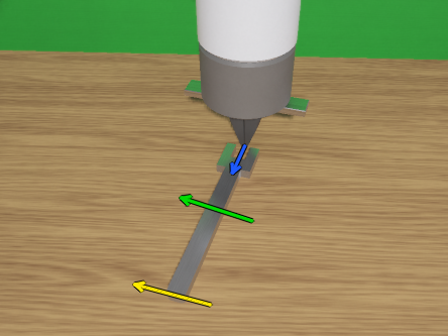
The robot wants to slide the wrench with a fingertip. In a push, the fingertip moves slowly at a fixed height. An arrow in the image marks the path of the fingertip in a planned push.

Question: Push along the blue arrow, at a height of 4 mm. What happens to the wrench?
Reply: It slides along with almost no turn.
